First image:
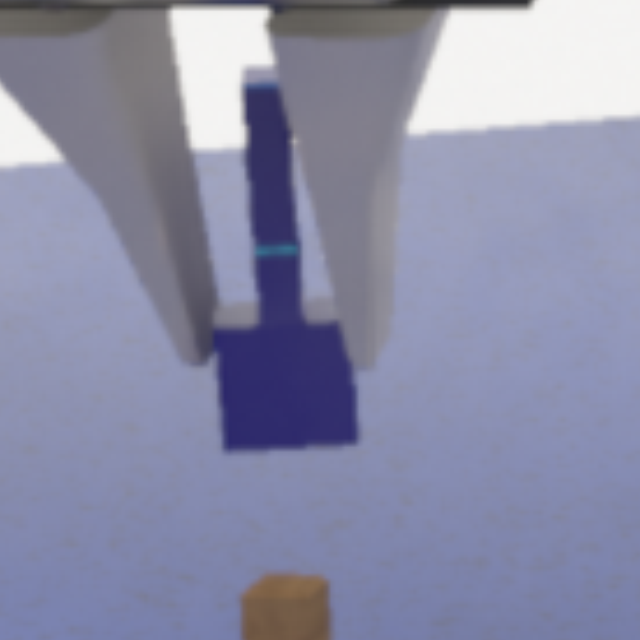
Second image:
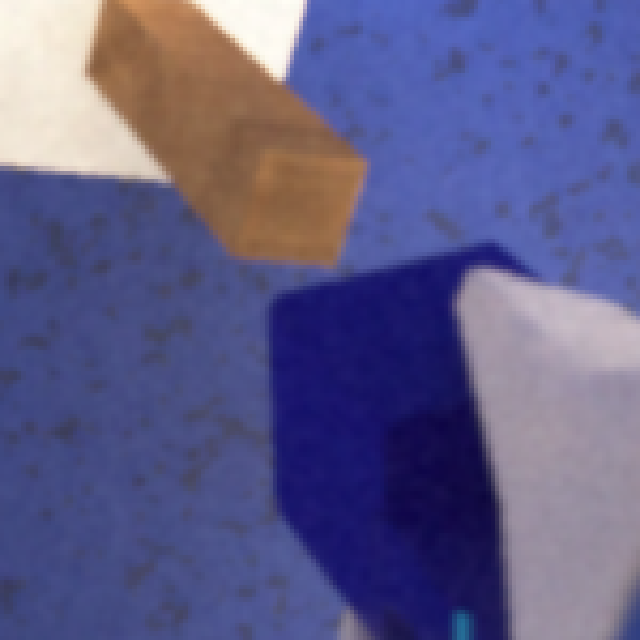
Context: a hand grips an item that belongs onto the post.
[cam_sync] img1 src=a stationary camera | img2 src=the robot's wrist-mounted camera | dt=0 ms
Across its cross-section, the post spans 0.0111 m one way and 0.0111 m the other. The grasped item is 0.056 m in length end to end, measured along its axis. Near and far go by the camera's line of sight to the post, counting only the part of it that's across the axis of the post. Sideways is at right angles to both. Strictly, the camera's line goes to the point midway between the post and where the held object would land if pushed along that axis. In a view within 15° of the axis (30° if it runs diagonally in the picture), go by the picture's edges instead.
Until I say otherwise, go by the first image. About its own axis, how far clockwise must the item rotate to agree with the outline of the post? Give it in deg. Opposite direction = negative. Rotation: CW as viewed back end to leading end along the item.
18

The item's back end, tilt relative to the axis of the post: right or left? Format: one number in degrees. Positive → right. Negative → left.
-2

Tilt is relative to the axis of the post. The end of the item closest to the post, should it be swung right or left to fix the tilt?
It should be swung left.

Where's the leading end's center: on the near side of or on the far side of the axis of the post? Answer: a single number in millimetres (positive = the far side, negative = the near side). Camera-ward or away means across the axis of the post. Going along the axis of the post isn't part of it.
-4

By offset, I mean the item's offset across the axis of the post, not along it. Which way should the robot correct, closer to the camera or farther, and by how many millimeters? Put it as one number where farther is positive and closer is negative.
+4 mm

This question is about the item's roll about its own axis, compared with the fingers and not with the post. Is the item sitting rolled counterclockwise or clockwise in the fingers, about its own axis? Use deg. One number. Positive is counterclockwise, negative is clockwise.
20
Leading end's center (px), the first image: (291, 435)
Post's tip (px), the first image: (284, 580)
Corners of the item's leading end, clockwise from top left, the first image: (225, 426), (358, 417), (360, 445), (222, 454)
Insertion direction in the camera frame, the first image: [0.01, 0.95, 0.32]
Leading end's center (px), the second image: (387, 378)
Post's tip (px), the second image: (306, 215)
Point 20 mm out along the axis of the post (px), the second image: (402, 318)
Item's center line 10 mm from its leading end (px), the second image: (448, 442)
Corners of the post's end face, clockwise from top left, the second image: (277, 168), (359, 177), (334, 260), (252, 253)
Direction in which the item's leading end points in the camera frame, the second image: [-0.36, -0.36, 0.86]
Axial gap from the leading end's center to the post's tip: 24 mm
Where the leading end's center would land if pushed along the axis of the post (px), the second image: (271, 245)
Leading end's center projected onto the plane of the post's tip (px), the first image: (299, 586)
